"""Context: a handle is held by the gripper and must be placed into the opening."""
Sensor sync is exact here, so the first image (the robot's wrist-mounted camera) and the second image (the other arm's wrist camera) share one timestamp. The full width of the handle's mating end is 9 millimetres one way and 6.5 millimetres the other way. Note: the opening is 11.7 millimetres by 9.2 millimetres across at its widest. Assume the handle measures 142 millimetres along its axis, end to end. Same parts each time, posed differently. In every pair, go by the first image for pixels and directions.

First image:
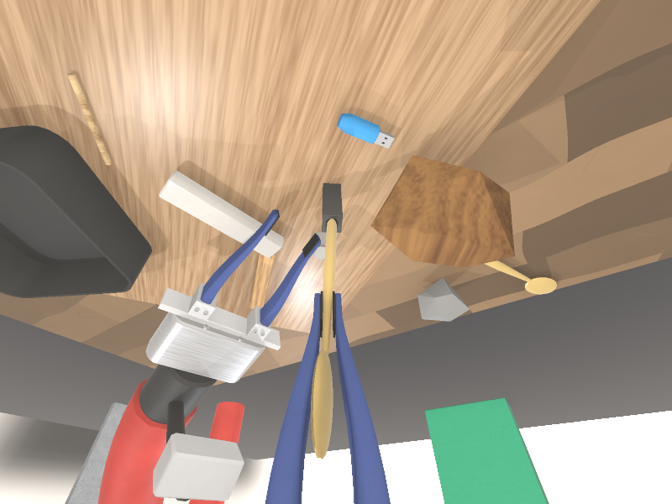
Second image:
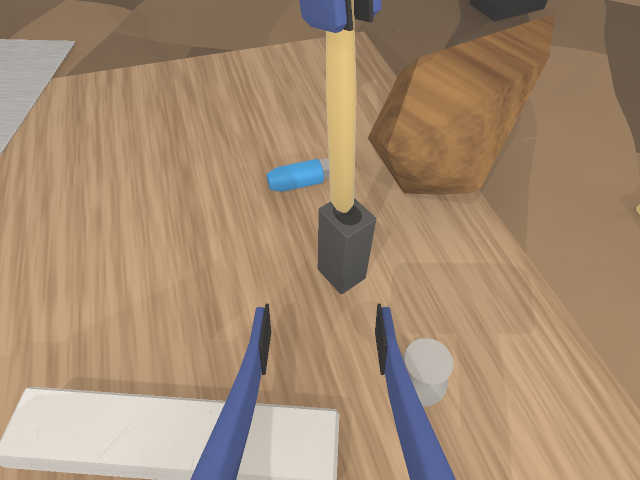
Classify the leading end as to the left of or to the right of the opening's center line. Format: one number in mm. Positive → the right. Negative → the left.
0.2
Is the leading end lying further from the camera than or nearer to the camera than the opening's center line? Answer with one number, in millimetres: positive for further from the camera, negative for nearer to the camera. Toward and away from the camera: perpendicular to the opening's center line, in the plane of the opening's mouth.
-3.0
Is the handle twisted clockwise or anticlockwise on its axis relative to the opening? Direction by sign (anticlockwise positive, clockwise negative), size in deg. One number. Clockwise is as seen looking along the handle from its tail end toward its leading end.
16
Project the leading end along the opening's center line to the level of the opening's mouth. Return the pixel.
[332, 221]
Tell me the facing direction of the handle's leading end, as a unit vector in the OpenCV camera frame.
[0.04, -0.70, 0.71]
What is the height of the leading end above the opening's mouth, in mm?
0.3 mm

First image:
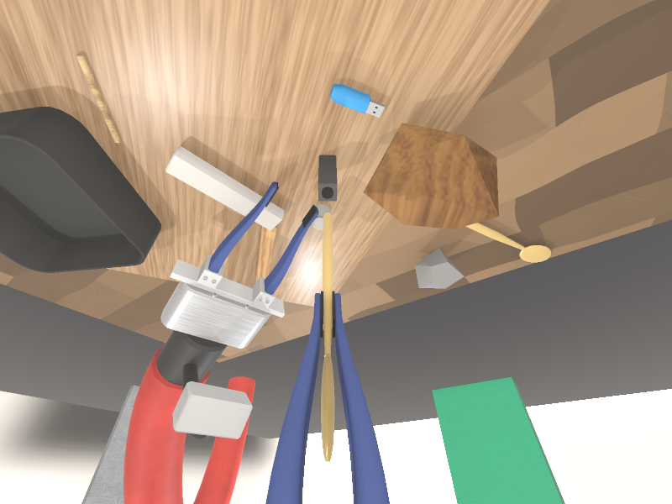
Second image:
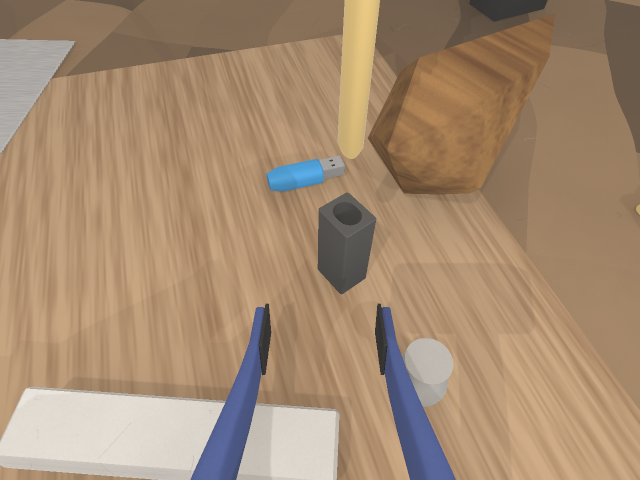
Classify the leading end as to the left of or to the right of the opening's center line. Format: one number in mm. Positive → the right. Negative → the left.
0.1
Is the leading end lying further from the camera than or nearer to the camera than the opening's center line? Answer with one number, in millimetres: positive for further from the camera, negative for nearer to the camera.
-1.7
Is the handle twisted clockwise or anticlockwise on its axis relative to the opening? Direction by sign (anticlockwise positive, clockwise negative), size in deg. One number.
0
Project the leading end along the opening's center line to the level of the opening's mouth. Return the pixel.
[327, 191]
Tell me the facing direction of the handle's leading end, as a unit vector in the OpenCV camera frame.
[0.00, -0.76, 0.66]
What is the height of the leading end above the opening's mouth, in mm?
27.8 mm

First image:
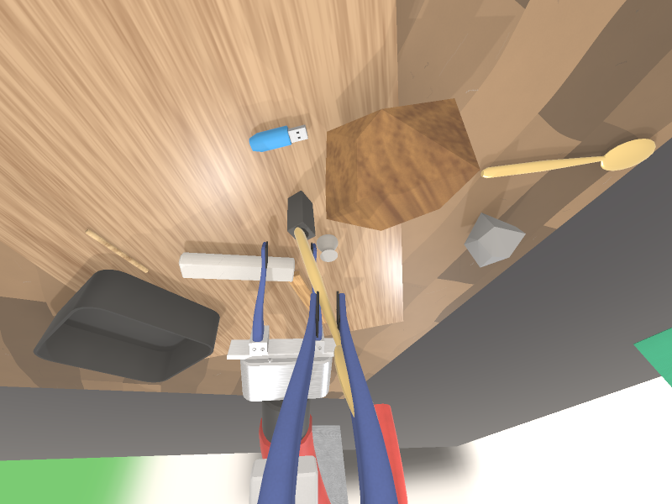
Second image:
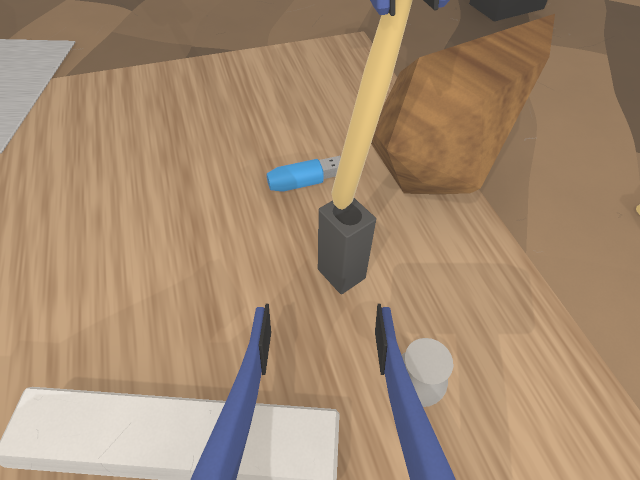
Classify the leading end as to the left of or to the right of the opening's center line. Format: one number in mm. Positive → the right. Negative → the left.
-2.5
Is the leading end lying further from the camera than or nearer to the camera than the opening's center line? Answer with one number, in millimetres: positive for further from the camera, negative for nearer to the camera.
-4.0
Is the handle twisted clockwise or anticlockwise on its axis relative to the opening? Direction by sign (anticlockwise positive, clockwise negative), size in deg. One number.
-2
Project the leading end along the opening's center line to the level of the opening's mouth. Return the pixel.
[298, 229]
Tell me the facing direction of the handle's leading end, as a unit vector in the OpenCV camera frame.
[-0.28, -0.61, 0.74]
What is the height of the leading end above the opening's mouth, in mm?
0.6 mm

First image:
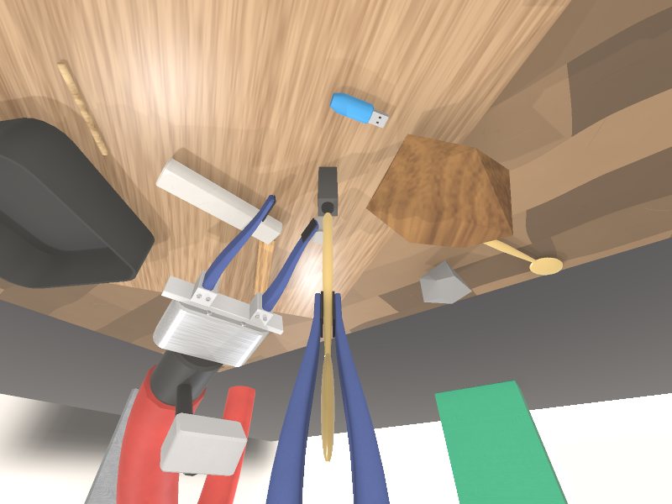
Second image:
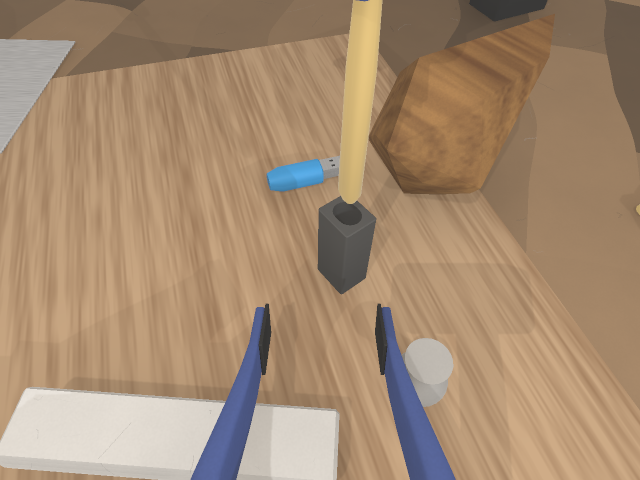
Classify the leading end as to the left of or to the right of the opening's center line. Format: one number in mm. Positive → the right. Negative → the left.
0.0
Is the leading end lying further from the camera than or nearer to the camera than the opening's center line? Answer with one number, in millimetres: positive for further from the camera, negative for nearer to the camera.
0.0
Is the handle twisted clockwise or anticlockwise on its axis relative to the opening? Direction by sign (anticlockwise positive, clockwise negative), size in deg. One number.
0
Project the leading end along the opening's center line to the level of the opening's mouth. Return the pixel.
[327, 208]
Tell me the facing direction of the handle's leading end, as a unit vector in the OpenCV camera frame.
[0.00, -0.76, 0.66]
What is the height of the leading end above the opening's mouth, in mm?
8.1 mm
